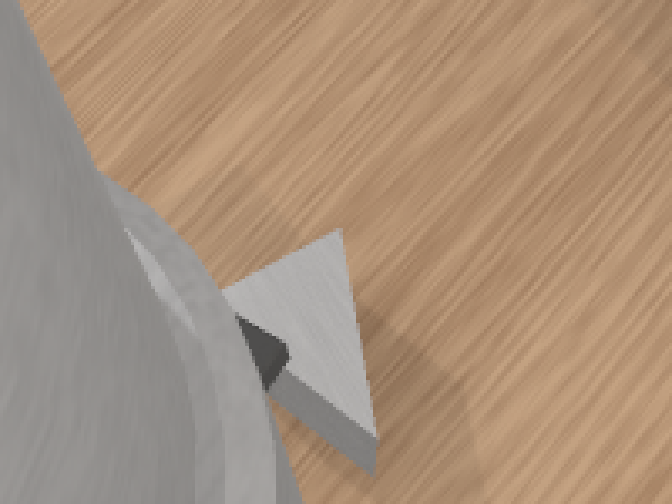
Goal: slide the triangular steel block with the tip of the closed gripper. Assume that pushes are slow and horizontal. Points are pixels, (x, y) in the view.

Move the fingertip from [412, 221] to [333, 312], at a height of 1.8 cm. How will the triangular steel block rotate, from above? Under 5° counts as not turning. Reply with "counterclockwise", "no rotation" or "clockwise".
counterclockwise
